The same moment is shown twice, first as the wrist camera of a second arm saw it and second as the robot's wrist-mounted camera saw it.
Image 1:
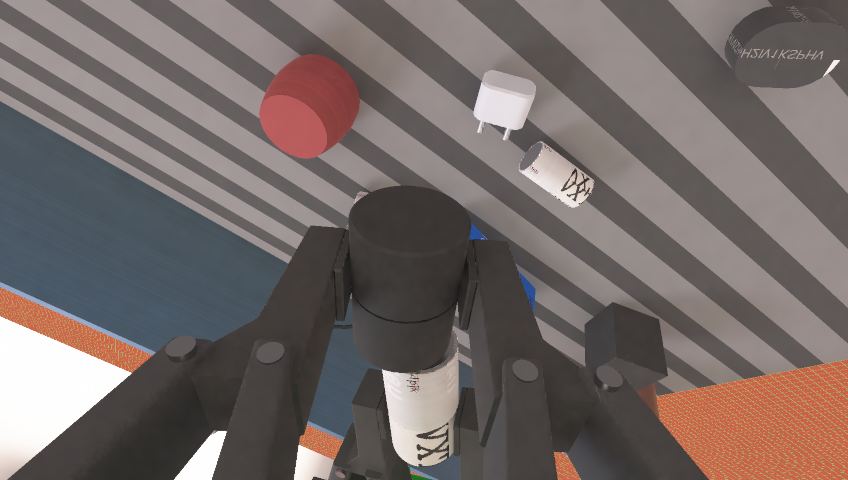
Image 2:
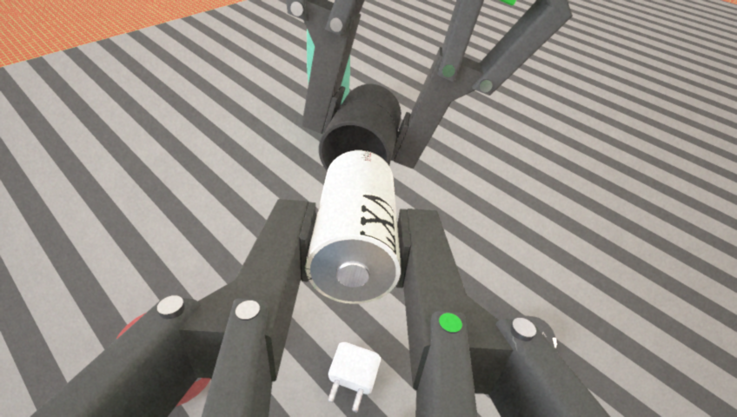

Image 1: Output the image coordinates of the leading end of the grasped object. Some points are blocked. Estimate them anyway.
x=418, y=342
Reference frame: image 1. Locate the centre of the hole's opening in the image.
x=402, y=331
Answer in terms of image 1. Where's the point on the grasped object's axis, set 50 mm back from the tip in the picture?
x=425, y=434
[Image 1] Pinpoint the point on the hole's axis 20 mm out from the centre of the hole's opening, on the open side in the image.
x=399, y=370
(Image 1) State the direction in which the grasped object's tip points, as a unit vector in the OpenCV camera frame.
[-0.05, -0.86, -0.52]
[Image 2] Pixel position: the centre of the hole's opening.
x=353, y=156
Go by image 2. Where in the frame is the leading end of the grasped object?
x=359, y=180
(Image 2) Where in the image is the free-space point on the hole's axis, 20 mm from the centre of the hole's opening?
x=342, y=183
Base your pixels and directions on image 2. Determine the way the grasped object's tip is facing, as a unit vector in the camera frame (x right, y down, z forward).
[0.02, -0.57, 0.82]
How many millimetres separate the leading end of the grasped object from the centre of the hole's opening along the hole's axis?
9.4 mm
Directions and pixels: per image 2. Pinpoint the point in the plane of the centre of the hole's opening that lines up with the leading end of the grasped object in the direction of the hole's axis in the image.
x=364, y=168
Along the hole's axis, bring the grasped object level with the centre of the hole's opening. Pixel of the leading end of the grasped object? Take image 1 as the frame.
x=420, y=323
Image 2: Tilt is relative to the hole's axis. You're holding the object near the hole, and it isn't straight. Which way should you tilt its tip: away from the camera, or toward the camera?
toward
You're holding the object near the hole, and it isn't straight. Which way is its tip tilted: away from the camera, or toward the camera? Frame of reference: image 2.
away
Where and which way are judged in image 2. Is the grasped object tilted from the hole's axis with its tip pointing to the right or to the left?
Left
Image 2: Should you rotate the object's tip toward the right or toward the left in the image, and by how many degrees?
Toward the right, 7°
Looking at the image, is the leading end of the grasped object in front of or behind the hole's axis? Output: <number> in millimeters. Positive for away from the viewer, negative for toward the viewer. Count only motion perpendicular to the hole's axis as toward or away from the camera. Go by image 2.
3.7
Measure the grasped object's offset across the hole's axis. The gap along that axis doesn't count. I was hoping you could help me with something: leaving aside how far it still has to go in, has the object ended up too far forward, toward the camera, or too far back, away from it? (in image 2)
back
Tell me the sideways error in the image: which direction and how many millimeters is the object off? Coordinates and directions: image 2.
Right, 5.7 mm
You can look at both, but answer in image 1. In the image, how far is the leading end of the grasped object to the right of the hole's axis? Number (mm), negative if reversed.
5.5
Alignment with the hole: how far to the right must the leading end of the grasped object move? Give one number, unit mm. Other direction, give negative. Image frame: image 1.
-5.5
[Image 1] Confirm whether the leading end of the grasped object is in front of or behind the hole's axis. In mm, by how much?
Behind, 3.9 mm
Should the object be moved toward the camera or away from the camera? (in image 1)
toward the camera
